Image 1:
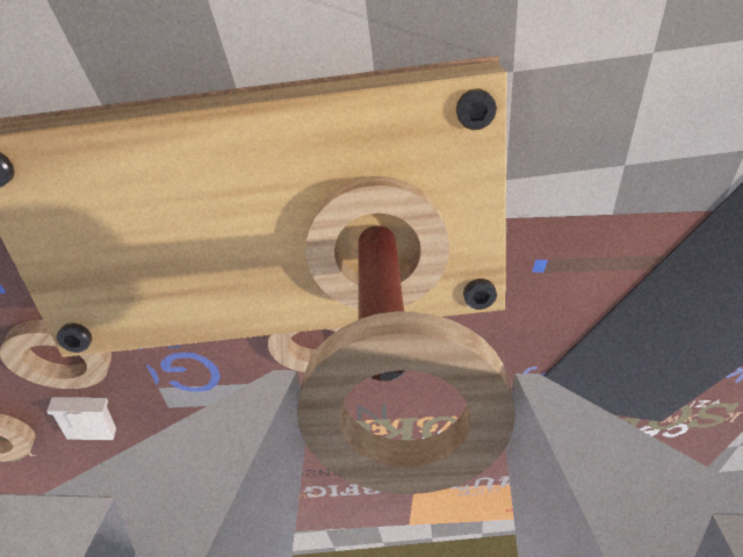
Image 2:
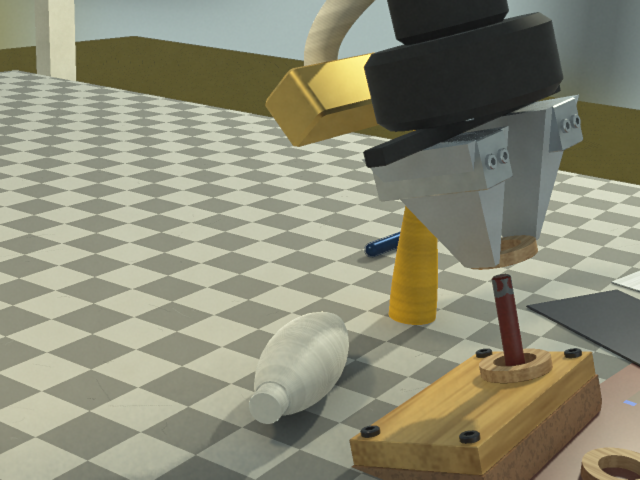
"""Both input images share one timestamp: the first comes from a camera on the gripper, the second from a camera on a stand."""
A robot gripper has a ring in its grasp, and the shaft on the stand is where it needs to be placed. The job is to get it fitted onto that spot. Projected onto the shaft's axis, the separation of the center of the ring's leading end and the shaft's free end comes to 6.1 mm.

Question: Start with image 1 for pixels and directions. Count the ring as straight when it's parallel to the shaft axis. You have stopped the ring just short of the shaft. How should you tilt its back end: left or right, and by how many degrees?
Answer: Right, 4°
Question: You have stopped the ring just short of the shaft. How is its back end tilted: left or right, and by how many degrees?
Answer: Left, 4°
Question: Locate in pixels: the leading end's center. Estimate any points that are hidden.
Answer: [404, 395]
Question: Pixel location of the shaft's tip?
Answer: [384, 365]
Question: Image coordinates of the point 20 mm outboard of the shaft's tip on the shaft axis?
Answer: [391, 480]
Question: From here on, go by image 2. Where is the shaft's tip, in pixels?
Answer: [500, 275]
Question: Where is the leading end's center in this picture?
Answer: [502, 258]
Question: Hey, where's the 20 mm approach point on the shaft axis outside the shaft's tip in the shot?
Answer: [492, 223]
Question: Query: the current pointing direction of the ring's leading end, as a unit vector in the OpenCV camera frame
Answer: [0.24, 0.95, 0.19]
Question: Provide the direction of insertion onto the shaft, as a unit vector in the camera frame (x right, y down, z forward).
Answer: [0.18, 0.97, 0.15]
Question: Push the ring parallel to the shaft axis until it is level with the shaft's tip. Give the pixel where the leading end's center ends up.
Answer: [504, 274]
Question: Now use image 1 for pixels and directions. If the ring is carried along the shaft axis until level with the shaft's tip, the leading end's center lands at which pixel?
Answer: [401, 365]
